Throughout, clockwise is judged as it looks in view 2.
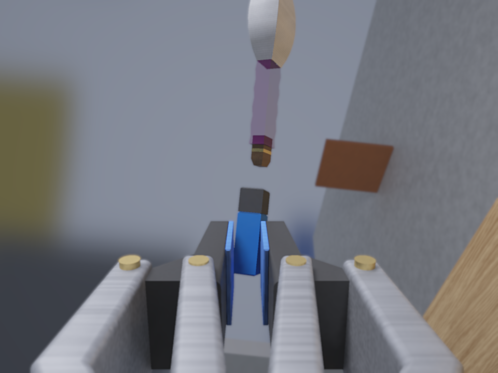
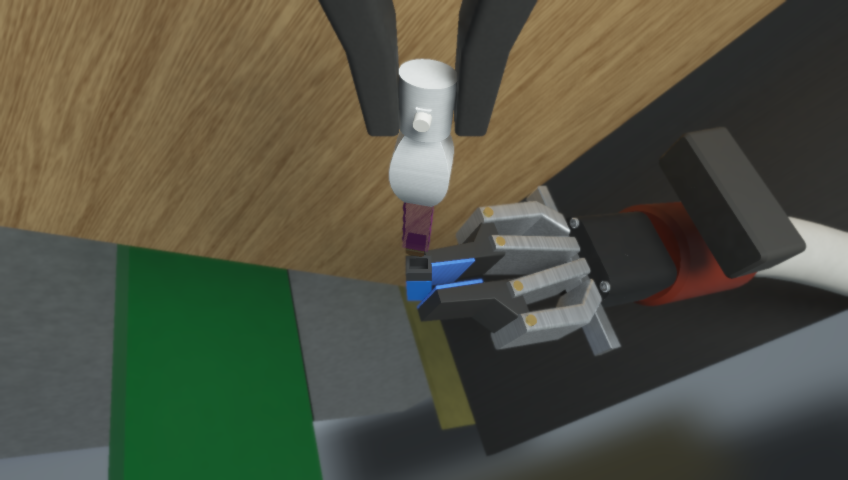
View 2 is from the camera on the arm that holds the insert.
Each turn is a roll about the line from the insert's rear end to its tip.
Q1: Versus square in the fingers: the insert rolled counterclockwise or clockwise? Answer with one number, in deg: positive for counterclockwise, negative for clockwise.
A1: -10
